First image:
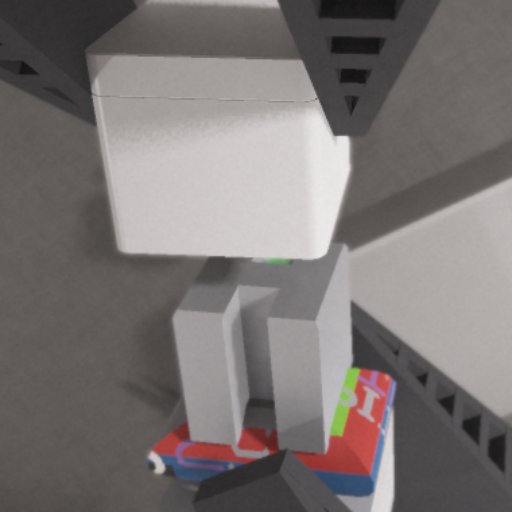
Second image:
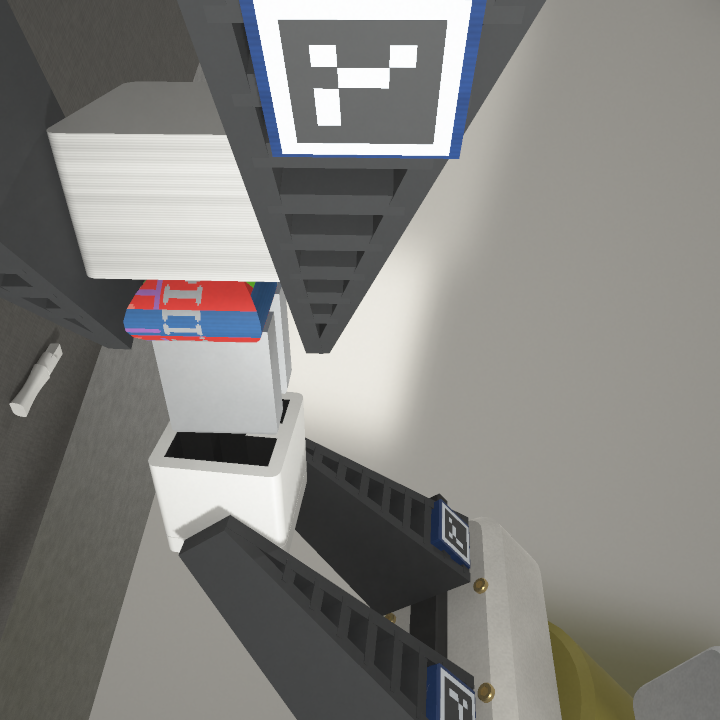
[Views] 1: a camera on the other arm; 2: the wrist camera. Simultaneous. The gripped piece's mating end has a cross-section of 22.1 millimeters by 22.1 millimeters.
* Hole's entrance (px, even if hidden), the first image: (243, 203)
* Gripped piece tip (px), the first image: (265, 274)
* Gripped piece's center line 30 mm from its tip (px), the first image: (278, 417)
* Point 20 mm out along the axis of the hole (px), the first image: (253, 309)
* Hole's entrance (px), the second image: (230, 426)
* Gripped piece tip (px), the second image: (236, 401)
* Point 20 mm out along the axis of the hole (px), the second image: (221, 357)
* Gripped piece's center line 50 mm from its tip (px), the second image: (203, 181)
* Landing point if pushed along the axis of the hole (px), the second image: (240, 437)
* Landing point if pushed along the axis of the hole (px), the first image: (260, 215)
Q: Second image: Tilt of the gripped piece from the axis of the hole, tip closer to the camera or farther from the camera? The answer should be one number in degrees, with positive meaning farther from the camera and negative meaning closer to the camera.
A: 0
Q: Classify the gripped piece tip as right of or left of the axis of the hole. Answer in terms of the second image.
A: Right
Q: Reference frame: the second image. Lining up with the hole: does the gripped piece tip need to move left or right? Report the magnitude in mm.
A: Left, 2.0 mm
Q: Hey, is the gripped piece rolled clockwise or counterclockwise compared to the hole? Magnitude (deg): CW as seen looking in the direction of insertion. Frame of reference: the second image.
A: Counterclockwise, 4 deg
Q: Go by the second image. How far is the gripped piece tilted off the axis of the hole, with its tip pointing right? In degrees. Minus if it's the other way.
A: 1
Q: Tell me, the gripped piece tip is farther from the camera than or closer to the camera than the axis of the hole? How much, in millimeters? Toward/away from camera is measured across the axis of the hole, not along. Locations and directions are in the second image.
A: Closer, 4.4 mm
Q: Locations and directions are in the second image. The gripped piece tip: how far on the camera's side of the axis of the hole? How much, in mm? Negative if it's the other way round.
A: 4.4
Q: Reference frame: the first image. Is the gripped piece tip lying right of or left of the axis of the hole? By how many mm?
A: Right, 2.4 mm
